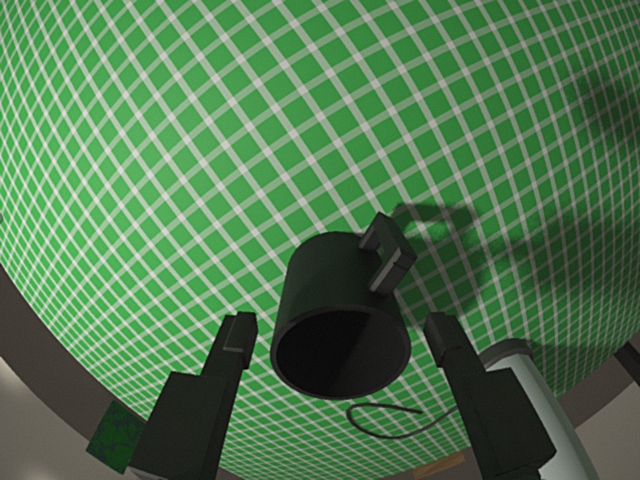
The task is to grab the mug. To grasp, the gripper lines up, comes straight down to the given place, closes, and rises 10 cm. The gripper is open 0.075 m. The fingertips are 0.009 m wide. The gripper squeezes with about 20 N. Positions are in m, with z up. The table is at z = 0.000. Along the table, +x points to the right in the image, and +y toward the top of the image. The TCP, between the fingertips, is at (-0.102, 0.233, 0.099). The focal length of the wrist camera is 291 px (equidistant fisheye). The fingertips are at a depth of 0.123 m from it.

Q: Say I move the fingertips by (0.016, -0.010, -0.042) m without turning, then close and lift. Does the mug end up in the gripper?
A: No.
